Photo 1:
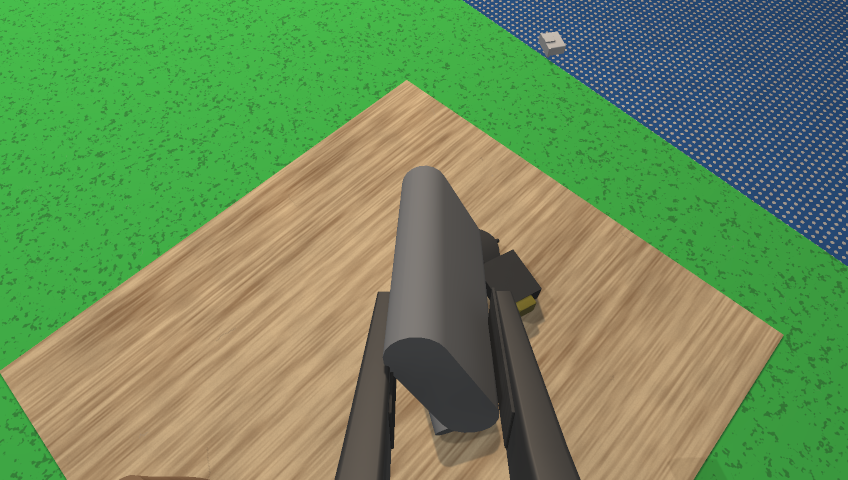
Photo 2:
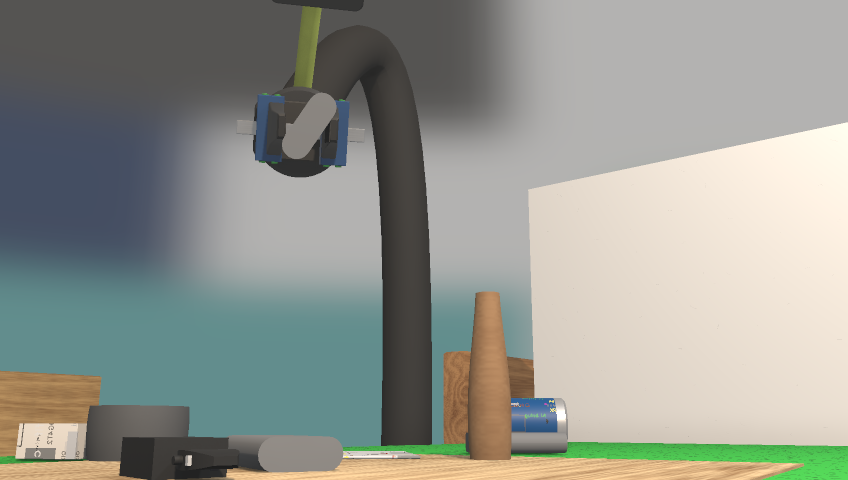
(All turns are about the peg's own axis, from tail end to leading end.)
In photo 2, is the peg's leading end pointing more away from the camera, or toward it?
toward

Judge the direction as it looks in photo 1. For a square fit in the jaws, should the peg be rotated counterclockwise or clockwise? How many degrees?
clockwise, 31°

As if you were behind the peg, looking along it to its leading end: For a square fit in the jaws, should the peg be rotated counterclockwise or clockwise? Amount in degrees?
clockwise, 31°

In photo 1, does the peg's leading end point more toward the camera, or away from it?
away

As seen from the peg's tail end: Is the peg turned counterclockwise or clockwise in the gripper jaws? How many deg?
counterclockwise, 31°

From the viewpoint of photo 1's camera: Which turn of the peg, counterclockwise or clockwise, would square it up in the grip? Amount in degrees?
clockwise, 31°
